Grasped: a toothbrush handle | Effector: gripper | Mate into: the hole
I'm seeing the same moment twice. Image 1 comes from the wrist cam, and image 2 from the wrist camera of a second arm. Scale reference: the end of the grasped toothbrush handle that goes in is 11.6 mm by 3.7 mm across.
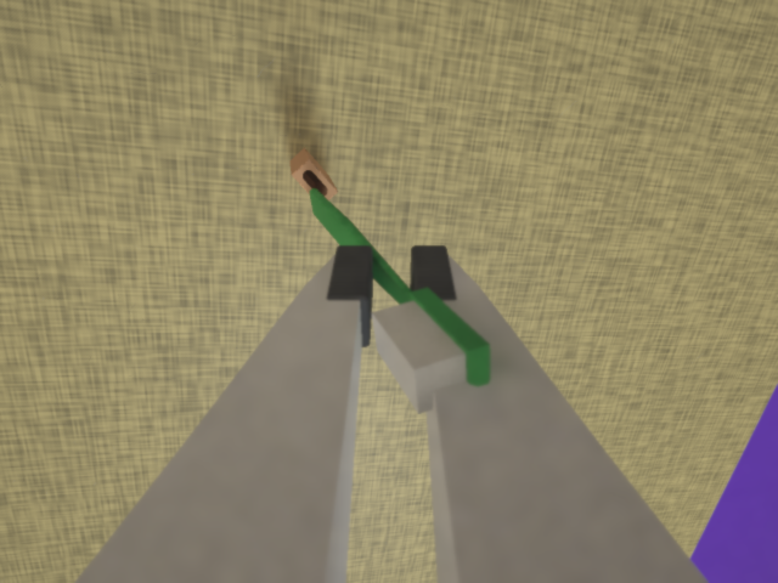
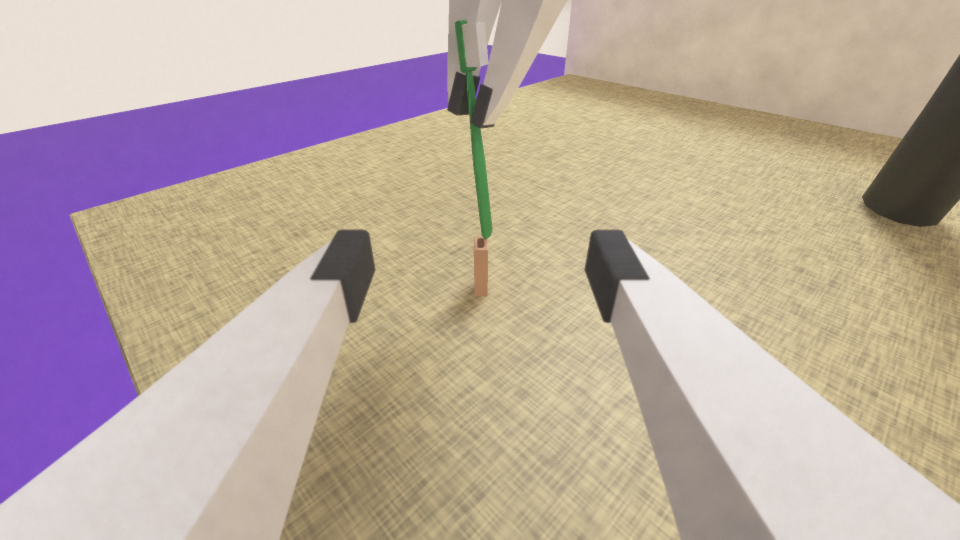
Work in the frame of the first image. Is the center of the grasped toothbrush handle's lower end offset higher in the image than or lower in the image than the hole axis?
lower
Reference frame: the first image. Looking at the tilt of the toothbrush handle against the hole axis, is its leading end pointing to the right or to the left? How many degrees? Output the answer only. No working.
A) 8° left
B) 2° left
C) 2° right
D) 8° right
A
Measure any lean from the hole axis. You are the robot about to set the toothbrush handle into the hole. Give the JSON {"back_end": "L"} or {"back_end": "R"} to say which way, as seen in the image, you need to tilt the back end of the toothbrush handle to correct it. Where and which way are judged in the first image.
{"back_end": "L"}
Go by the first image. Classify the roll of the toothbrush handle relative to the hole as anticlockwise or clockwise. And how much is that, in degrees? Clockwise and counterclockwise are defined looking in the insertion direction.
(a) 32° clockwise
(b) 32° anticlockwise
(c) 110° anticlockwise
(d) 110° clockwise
a
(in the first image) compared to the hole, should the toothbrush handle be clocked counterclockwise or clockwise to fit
counterclockwise
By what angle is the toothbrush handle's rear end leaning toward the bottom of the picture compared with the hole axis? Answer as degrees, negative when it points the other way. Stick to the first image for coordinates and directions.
1
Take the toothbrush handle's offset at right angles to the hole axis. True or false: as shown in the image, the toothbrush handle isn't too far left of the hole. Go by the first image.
False
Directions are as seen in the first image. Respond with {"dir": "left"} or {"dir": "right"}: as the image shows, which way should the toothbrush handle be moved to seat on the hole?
{"dir": "right"}
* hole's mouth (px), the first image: (315, 183)
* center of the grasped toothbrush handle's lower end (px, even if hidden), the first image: (313, 200)
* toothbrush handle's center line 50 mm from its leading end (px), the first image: (345, 234)
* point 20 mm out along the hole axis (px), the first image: (318, 193)
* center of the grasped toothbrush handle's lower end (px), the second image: (487, 237)
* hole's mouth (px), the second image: (480, 243)
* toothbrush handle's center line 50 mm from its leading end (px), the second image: (479, 169)
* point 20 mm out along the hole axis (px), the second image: (480, 218)
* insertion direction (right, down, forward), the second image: [0.01, 0.80, 0.60]
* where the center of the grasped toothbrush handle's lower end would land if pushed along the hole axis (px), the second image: (487, 239)
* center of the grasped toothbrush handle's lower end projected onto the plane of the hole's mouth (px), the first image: (313, 199)
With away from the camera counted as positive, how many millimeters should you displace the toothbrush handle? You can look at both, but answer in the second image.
-4 mm
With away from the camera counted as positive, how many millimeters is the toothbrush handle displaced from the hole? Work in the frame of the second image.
4 mm
